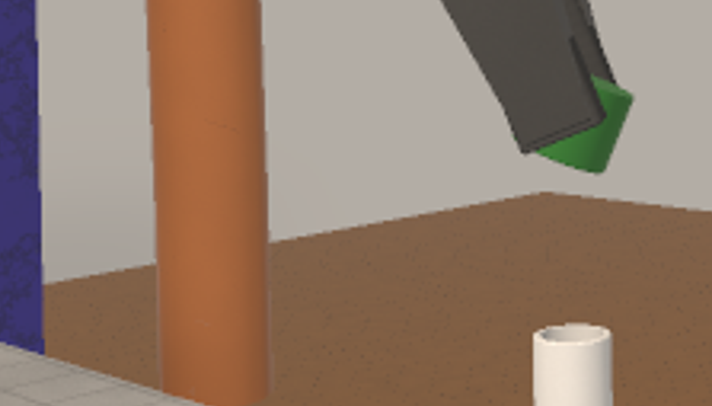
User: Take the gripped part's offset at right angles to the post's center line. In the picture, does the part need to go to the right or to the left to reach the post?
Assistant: It needs to go to the right.
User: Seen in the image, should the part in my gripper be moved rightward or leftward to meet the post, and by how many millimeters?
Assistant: Rightward, 2 mm
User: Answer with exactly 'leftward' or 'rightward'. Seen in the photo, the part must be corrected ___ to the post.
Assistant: rightward
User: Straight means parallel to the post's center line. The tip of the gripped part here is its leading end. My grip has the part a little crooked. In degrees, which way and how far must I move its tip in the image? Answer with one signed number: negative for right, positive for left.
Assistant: -23°
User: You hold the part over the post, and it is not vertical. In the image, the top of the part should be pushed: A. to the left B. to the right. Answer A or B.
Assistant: A
